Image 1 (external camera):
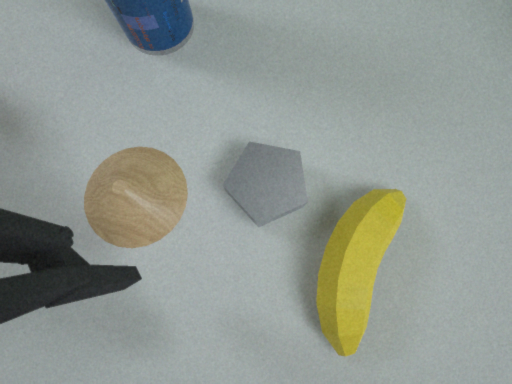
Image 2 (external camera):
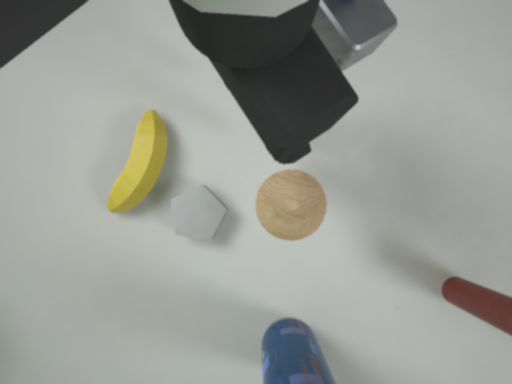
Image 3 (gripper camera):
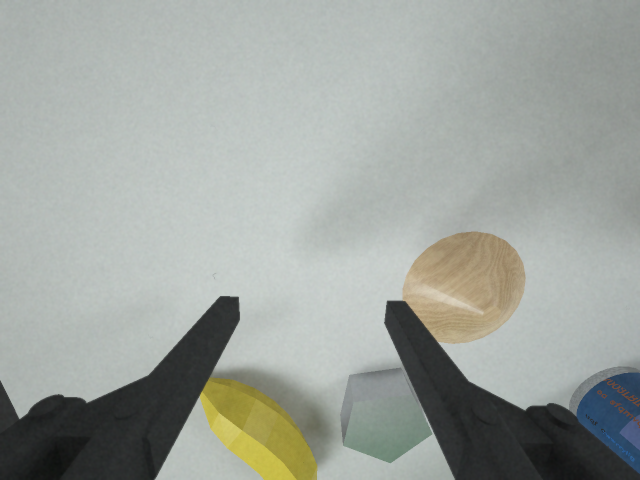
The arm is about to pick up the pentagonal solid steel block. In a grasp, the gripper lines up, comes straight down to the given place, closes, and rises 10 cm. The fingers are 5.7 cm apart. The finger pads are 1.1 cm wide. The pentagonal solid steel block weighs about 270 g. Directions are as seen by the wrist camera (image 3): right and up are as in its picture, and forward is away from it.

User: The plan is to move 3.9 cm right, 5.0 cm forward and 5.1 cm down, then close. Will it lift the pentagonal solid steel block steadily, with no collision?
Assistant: No.

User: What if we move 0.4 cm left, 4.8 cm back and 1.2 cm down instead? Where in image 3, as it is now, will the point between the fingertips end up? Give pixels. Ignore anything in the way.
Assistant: (286, 442)

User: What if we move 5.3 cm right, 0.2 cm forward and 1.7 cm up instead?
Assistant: (445, 265)
